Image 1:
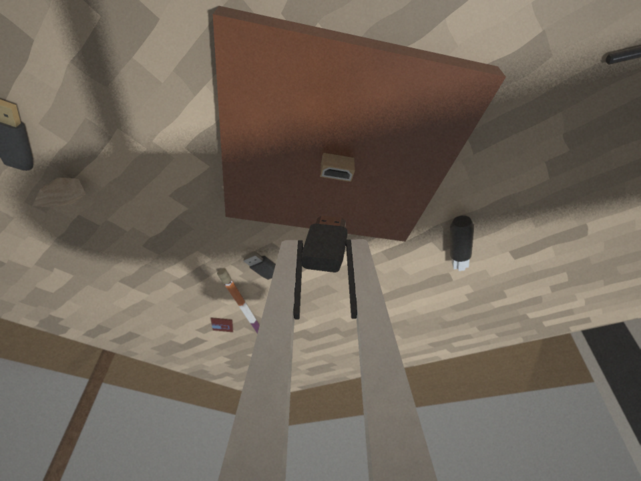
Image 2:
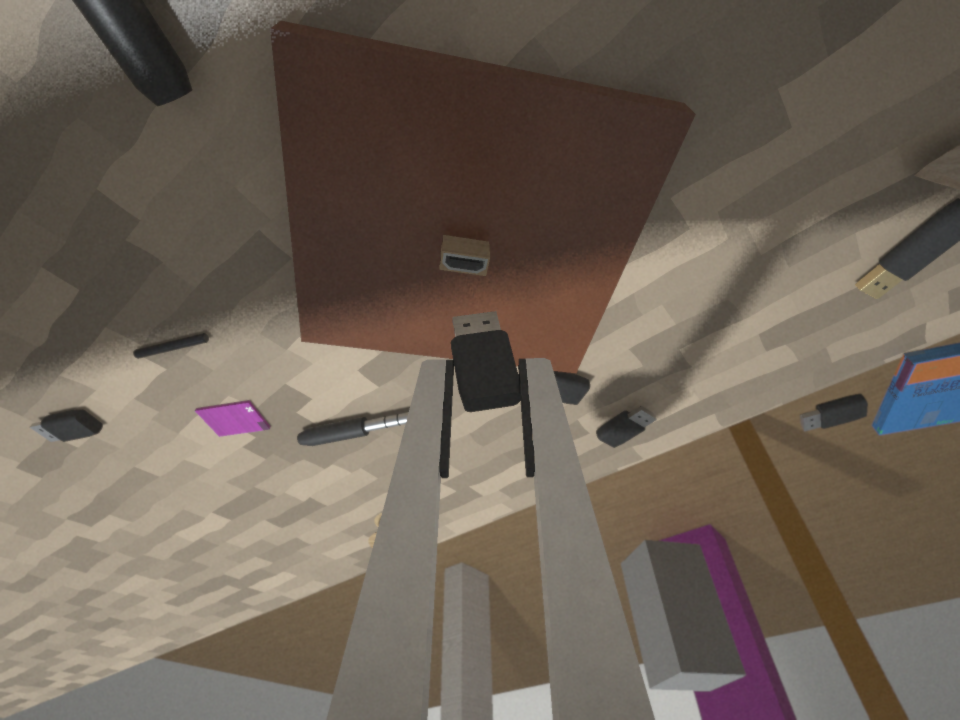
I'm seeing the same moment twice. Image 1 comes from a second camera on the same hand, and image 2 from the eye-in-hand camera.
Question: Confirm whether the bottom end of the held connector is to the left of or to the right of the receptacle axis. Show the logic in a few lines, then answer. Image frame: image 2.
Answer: Tip at (474, 318), receptacle at (464, 263)
Gap along the axis ≈ 33.4 mm
Pushed straight in, it lands at (473, 259)
Its miss has a component of 8.5 px to the right
Scale that way ≈ 2.72 px/mm
Offset = 8.5 / 2.72 = 3.1 mm
=> right
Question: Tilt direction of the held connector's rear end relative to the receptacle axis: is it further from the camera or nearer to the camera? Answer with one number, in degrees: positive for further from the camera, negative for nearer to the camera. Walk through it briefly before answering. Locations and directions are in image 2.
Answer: Tip at (474, 318)
30 mm back along its center line: (491, 398)
If it were straight, that would be at (475, 388)
The difference has a component of 12.6 px further from the camera
At about 2.39 px/mm, that's 12.6 / 2.39 = 5.3 mm
Its rear end leans asin(5.3 / 30) = 10° that way, so its tip points nearer to the camera
=> 10
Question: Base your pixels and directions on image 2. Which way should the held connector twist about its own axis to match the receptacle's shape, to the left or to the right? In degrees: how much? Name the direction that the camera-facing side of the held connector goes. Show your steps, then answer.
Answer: Across its tip, its midline runs from (452, 320) to (495, 315)
Matched to the receptacle, that would run from (452, 318) to (495, 318)
So it's rolled about 11° to the left
=> 11° right
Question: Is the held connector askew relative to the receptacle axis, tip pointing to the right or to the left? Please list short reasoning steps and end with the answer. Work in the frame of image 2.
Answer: Tip at (474, 318)
30 mm back along its center line: (491, 398)
If it were straight, that would be at (475, 388)
The difference has a component of 16.2 px to the right
At about 3.59 px/mm, that's 16.2 / 3.59 = 4.5 mm
Its rear end leans asin(4.5 / 30) = 9° that way, so its tip points to the left
=> left
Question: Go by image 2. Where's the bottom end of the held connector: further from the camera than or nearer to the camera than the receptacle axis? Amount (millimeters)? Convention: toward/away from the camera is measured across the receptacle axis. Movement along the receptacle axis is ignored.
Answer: 1.6 mm nearer
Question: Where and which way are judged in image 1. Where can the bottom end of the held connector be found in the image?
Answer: (331, 220)
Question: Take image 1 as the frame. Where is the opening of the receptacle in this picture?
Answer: (337, 173)
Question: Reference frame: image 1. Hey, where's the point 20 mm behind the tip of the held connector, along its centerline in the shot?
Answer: (324, 246)
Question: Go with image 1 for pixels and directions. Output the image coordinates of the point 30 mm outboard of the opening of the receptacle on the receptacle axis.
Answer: (338, 212)
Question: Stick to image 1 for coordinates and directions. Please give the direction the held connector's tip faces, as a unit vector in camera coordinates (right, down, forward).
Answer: [0.17, -0.63, 0.75]
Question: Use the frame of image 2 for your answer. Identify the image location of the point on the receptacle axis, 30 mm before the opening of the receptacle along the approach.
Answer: (464, 315)
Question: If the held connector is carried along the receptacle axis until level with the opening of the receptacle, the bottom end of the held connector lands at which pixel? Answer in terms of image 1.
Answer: (331, 175)
